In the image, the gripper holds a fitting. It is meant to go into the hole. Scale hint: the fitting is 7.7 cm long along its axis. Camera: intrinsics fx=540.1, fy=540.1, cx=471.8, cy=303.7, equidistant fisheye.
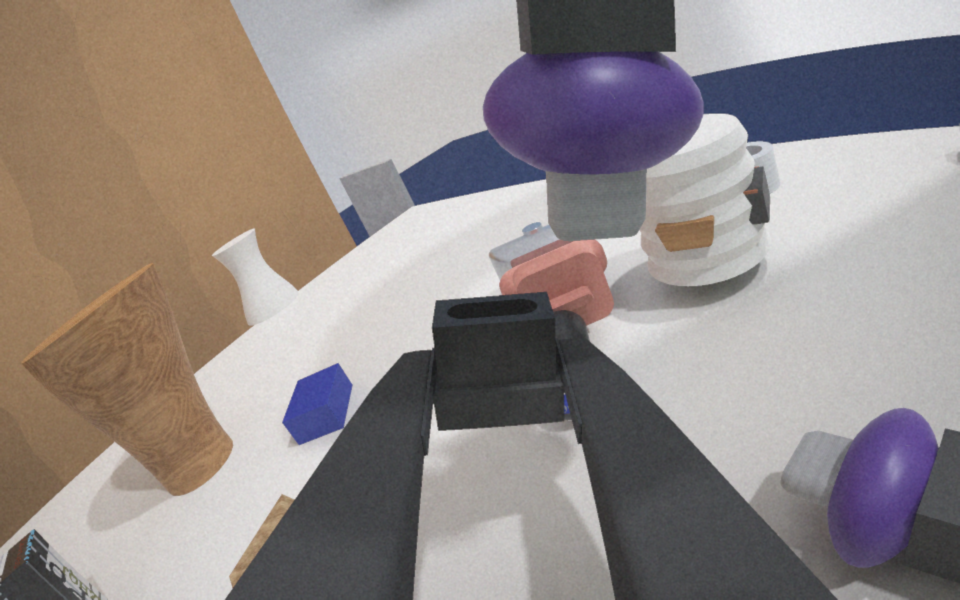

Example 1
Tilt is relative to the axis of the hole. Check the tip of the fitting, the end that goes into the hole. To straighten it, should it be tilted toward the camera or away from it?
Toward the camera
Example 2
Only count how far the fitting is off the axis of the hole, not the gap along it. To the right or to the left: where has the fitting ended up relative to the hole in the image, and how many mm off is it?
To the right, 20.2 mm
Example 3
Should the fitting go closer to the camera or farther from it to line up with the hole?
Farther
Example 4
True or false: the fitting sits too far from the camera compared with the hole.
False
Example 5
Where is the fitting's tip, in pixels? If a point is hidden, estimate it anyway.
(597, 233)
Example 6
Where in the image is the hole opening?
(492, 308)
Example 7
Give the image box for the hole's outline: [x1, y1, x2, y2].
[447, 299, 537, 318]
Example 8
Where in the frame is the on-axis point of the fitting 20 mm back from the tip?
(595, 120)
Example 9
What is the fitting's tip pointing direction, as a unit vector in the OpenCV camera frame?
[0.09, 0.88, 0.47]
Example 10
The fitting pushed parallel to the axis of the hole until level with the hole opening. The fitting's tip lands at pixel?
(596, 317)
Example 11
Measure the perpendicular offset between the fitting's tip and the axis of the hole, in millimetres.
20.9
